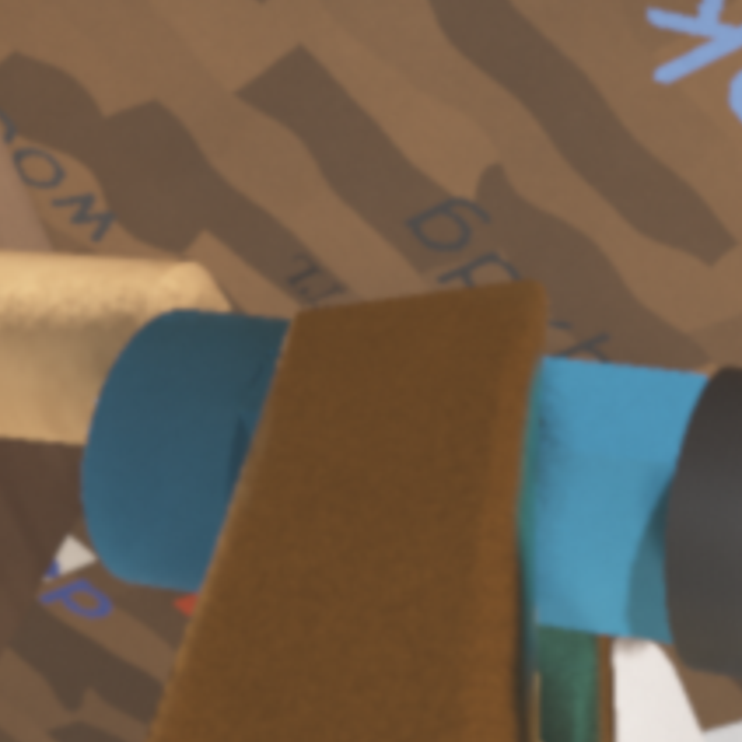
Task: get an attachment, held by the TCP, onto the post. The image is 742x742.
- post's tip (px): [203, 357]
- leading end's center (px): [161, 442]
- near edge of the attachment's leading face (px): [83, 438]
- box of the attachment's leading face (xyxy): [79, 308, 233, 582]
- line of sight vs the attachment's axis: 58°
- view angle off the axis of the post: 62°
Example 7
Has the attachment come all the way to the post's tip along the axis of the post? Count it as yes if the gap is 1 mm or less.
yes
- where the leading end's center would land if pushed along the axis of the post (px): [152, 441]
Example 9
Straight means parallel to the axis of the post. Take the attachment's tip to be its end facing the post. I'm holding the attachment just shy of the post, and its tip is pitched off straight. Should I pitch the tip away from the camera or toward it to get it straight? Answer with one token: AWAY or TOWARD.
TOWARD
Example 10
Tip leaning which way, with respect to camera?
Away from the camera.
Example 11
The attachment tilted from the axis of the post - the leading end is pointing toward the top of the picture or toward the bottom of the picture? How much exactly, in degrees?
2° up
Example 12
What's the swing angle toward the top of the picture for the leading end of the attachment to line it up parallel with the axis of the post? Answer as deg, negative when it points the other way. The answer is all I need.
-2
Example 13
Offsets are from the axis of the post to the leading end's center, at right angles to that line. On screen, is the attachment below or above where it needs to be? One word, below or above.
below
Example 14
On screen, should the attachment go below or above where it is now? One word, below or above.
above
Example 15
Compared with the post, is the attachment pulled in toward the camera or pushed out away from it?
Pulled in
